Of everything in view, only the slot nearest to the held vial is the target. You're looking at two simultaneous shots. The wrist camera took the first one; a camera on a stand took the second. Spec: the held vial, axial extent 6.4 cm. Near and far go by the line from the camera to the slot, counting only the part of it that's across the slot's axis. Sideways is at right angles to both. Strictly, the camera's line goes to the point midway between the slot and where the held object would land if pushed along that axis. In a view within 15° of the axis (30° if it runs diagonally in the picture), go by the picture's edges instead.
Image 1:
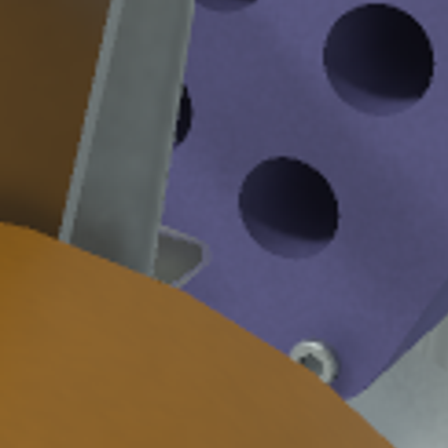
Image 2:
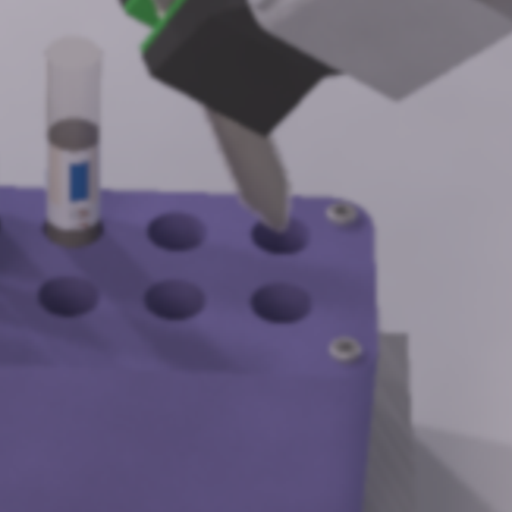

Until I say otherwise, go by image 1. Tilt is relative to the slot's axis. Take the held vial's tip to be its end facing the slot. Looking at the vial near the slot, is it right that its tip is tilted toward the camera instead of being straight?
Yes

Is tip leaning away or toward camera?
toward

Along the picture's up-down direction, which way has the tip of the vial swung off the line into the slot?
Downward

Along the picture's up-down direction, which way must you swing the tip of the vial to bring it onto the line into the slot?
Upward

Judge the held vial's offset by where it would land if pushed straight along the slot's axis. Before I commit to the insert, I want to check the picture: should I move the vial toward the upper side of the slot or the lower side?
Move it toward the lower side in the picture.

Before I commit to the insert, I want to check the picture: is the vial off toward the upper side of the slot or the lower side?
It's off toward the upper side in the picture.

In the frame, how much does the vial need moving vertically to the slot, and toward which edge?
0.8 mm, toward the bottom edge
